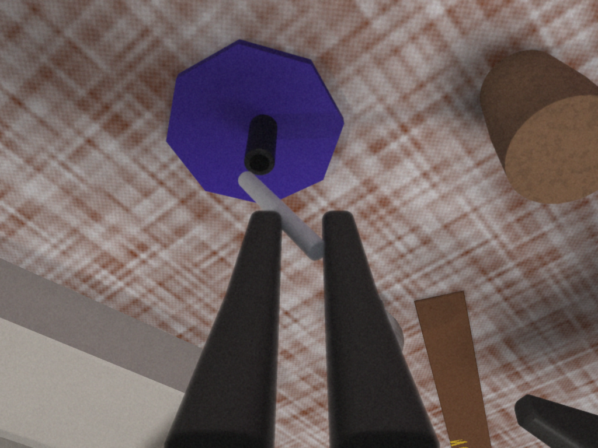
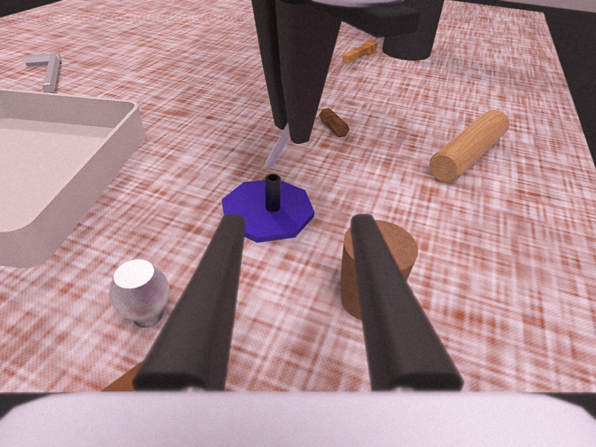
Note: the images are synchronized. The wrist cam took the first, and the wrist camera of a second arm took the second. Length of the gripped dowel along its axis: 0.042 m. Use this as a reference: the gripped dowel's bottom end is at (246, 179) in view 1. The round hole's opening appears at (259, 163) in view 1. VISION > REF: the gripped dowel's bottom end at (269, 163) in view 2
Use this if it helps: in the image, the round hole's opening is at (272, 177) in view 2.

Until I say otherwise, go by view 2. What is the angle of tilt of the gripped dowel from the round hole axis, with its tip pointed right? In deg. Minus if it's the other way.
-19

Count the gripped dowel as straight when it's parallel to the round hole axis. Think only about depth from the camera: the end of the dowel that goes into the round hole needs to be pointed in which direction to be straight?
Toward the camera

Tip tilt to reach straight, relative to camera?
20° toward the camera.
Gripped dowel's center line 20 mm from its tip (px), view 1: (276, 209)
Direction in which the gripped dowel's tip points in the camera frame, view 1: [-0.44, -0.42, 0.79]
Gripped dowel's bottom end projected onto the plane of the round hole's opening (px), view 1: (248, 164)

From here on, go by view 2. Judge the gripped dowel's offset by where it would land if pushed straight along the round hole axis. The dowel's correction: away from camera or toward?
Toward the camera.

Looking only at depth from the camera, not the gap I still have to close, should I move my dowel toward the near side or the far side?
Toward the near side.
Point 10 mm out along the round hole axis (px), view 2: (273, 162)
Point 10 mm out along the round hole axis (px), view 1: (257, 182)
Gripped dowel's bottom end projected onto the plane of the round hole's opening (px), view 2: (269, 175)
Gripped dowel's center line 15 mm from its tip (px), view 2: (279, 147)

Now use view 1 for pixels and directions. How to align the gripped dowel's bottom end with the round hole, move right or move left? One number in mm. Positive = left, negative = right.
-3.0

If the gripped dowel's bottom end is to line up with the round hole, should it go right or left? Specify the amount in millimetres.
3.0 mm right
